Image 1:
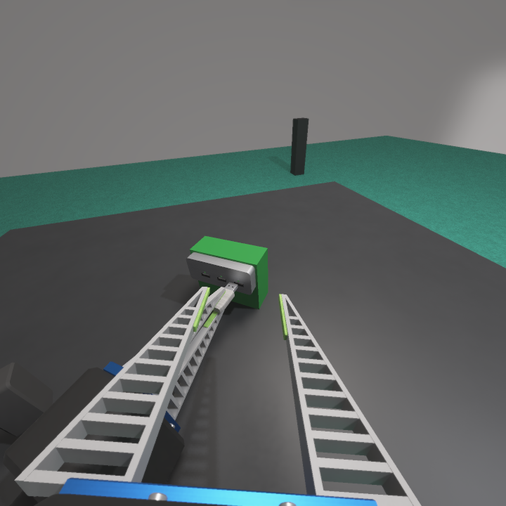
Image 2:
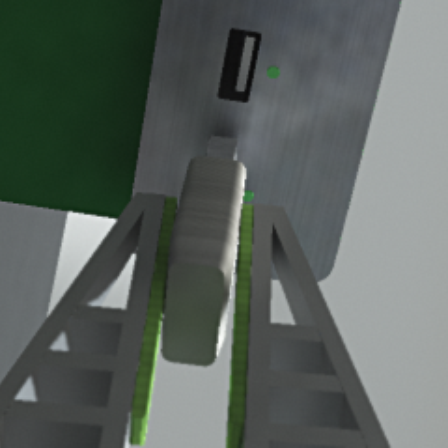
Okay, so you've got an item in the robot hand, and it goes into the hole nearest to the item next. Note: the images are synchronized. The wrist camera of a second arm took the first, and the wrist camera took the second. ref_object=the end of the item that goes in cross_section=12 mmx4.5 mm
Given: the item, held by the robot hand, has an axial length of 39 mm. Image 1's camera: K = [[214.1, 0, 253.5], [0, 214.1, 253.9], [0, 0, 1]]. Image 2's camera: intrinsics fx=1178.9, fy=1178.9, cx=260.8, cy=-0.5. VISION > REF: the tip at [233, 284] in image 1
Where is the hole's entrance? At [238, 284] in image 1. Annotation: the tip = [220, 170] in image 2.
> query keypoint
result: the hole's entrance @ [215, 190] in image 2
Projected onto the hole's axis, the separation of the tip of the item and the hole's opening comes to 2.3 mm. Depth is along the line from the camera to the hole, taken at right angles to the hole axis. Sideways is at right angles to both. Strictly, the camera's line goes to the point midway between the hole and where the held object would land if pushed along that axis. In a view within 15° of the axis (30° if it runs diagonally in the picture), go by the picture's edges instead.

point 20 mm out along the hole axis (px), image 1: [230, 296]
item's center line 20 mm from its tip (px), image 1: [224, 296]
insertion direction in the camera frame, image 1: [0.39, -0.56, 0.73]
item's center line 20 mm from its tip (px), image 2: [207, 237]
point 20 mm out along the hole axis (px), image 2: [207, 269]
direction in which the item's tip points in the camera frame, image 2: [0.06, -0.34, 0.94]
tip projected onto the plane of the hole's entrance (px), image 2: [221, 162]
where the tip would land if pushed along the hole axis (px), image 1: [234, 283]
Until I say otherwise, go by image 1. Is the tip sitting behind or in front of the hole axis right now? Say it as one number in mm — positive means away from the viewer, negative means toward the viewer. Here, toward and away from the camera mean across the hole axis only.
2.6
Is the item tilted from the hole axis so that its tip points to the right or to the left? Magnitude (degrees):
3.0° right
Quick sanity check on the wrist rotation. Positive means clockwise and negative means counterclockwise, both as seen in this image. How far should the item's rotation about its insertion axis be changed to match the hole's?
4.2°
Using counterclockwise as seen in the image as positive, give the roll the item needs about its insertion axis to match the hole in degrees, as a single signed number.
-4.2
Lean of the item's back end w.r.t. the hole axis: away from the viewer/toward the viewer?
away
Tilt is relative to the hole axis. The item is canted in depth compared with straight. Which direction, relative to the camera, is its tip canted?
Toward the camera
